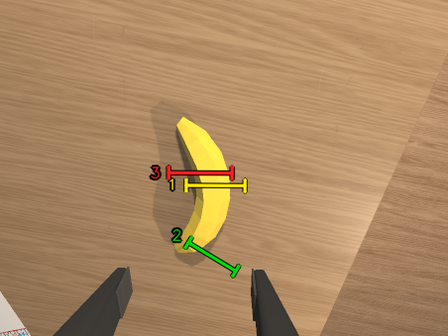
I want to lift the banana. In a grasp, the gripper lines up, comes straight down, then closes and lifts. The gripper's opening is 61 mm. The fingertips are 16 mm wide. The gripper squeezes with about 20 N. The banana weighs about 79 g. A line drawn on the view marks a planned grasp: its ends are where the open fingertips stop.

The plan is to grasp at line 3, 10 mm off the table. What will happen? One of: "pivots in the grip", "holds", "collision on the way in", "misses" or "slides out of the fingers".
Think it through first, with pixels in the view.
Open fingertips: (168, 172) and (232, 173)
Way in: clear.
The fingers overlap it by 18 mm from their tips.
Width at the pads: 37 mm
Once gripped, the pads press on it about 5° from head-on.
Weight: about 79 g
Center of mass: (204, 195), 23 mm horizontally from the middle of where it's gripped
The pads can hold that.
Answer: holds
